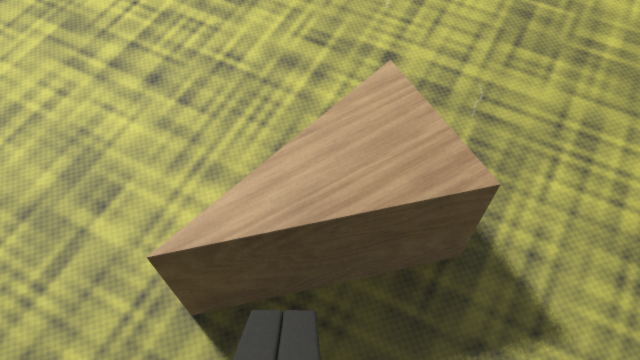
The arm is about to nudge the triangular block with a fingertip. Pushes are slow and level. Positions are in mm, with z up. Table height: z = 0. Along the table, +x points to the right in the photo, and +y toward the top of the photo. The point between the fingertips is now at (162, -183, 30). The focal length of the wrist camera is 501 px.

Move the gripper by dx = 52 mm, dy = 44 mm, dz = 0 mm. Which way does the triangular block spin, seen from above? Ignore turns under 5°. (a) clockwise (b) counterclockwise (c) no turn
b

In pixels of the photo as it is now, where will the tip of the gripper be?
(476, 176)

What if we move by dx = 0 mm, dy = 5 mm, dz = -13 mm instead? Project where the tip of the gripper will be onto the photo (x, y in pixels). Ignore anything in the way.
(288, 333)
